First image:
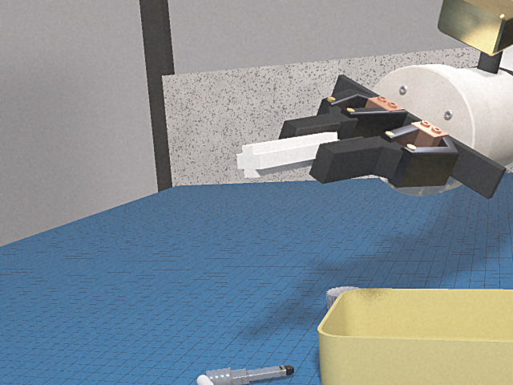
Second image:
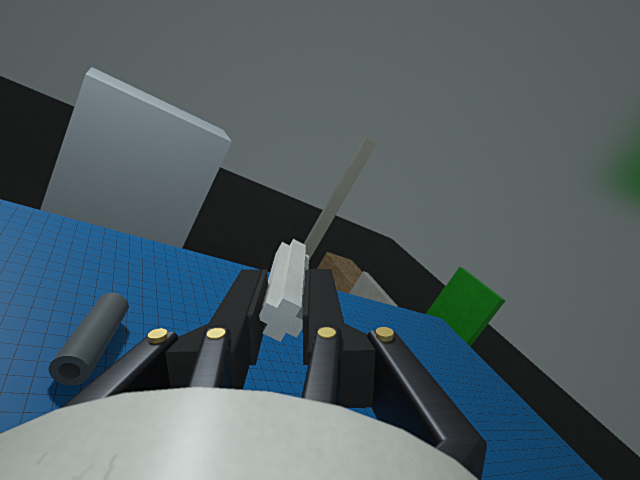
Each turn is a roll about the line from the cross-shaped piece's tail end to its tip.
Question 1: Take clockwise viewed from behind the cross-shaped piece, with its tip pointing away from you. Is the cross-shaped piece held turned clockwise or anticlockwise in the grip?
Clockwise

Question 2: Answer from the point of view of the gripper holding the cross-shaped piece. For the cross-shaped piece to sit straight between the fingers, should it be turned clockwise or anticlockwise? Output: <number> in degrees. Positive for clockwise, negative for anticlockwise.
-29

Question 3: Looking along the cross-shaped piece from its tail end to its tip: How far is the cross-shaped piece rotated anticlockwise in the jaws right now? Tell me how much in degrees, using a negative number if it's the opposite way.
-29

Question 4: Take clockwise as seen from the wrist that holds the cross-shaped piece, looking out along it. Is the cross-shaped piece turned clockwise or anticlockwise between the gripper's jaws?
Clockwise
